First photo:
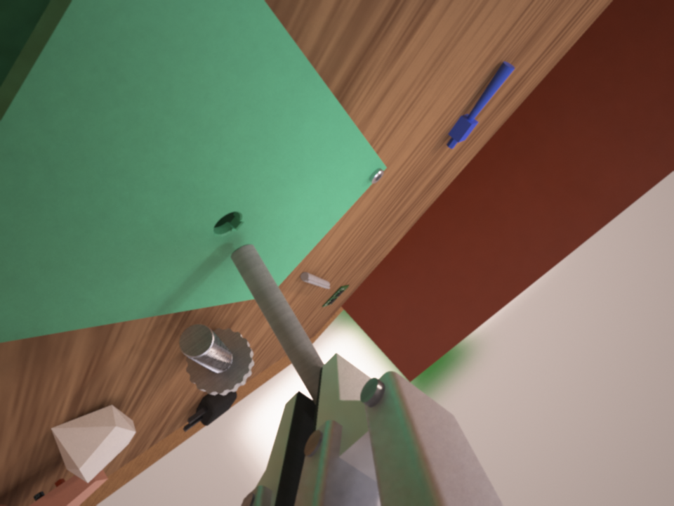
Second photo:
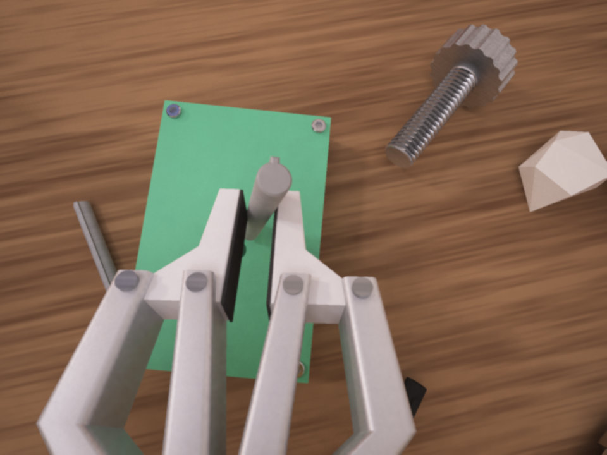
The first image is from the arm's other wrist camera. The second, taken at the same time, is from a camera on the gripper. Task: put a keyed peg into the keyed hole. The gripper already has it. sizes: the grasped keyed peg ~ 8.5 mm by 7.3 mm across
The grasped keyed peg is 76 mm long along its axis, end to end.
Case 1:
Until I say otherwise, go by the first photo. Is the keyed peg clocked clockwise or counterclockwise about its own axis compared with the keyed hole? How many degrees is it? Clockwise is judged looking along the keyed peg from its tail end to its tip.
counterclockwise, 4°

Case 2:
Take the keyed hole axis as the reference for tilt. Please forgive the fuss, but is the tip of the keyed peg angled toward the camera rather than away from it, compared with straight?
Yes

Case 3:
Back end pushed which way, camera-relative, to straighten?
Toward the camera.

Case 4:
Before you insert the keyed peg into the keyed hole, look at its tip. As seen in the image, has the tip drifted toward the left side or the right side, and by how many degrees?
The right side, 10 degrees

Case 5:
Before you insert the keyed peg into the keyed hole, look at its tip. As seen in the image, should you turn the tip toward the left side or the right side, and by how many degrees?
The left side, 10 degrees

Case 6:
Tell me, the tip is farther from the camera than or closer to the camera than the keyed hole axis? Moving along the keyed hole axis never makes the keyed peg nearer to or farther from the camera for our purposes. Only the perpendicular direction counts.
farther

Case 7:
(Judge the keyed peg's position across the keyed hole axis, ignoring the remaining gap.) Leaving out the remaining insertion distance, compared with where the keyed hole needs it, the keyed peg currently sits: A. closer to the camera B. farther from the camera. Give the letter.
B
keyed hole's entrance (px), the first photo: (228, 224)
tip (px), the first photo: (241, 250)
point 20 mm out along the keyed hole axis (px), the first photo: (274, 278)
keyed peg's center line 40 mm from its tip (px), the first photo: (314, 374)
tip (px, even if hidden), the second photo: (249, 232)
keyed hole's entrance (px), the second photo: (236, 249)
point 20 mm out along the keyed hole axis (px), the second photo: (227, 245)
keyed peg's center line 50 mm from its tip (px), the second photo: (261, 207)
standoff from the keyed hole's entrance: 4 mm
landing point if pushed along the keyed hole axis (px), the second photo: (251, 233)
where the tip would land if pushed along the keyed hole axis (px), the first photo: (233, 240)
